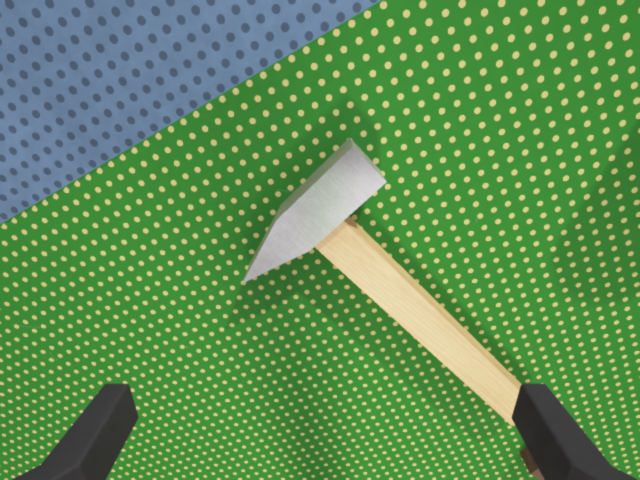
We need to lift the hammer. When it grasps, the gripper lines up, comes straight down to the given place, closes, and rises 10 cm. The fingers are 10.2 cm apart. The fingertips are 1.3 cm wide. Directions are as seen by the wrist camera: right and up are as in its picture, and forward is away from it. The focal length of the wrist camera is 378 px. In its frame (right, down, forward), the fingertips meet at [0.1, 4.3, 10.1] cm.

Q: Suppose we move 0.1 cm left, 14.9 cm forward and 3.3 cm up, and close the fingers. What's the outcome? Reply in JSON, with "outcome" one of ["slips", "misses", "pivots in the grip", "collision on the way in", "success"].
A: {"outcome": "slips"}

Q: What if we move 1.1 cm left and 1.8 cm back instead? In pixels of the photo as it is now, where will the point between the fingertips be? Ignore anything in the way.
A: [272, 436]
